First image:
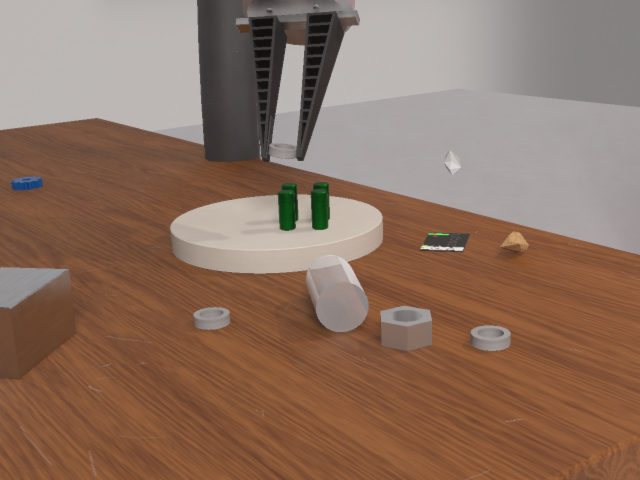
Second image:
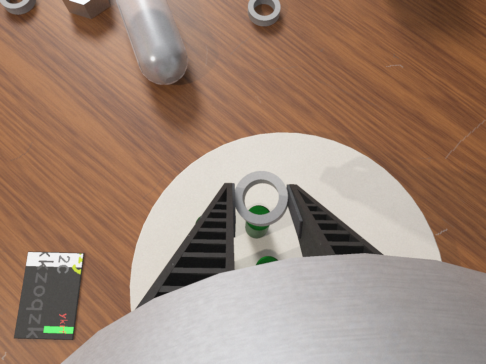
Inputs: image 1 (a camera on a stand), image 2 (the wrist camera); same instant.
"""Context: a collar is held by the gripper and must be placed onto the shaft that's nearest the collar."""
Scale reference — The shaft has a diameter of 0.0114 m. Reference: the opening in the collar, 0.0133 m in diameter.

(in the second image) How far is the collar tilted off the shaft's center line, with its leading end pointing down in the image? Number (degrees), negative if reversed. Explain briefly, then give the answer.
Leading end at (262, 200)
10 mm back along its center line: (259, 194)
If it were straight, that would be at (263, 194)
The difference has a component of 0.2 px down in the image
At about 2.73 px/mm, that's 0.2 / 2.73 = 0.1 mm
Its top leans asin(0.1 / 10) = 1° that way, so its leading end points up in the image
So: -1
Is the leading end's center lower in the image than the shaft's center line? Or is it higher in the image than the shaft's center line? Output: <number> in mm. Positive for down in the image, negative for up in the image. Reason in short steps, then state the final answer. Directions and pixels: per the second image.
Leading end at (262, 200), shaft at (258, 217)
Gap along the axis ≈ 25.4 mm
Pushed straight on, it lands at (259, 213)
Its miss has a component of 4.0 px up in the image
Scale that way ≈ 2.26 px/mm
Offset = 4.0 / 2.26 = 1.8 mm
So: -1.8
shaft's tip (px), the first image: (285, 191)
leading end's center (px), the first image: (283, 155)
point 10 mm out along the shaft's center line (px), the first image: (285, 177)
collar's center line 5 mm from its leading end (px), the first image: (283, 148)
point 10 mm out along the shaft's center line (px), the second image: (260, 213)
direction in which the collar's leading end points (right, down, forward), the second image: [0.15, 0.26, 0.95]
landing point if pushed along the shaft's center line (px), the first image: (285, 192)
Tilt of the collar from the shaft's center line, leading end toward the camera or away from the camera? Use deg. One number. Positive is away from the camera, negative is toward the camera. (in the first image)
+2
